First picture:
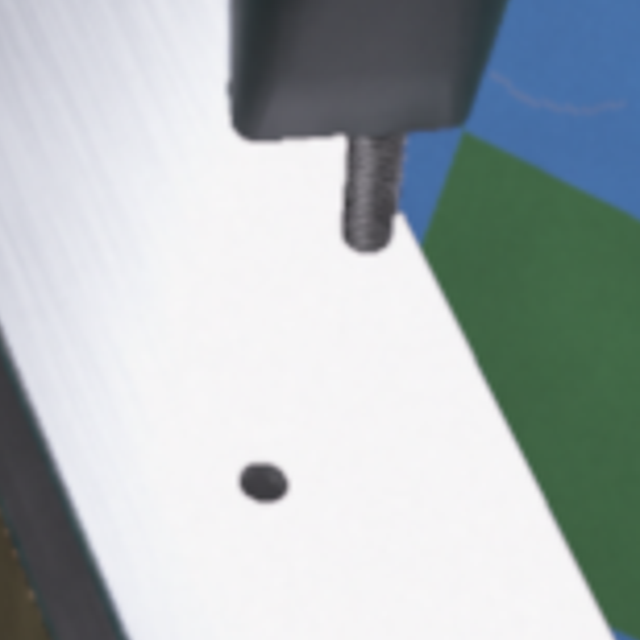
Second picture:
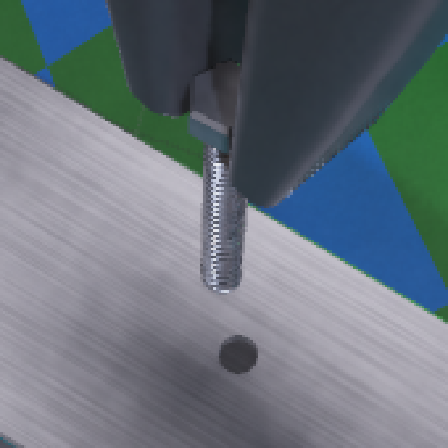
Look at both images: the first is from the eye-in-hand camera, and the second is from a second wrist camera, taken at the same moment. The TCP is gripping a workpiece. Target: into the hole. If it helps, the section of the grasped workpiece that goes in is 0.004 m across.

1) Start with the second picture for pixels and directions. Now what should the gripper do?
Swing the workpiece's tail end 13° nearer to the camera, pivoting on its tip. Move the workpiece 1.9 mm to the right and 1.3 mm further from the camera. Then push it straight in.
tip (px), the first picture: (367, 232)
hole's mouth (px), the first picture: (263, 482)
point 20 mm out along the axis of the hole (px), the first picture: (309, 315)
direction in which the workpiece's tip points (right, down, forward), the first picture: [0.00, 0.28, 0.96]
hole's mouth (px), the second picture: (238, 354)
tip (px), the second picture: (221, 276)
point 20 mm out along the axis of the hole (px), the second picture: (240, 294)
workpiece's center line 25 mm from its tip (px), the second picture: (228, 106)
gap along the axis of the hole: 29.2 mm
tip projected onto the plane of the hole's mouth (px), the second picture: (220, 365)
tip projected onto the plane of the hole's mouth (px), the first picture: (292, 487)
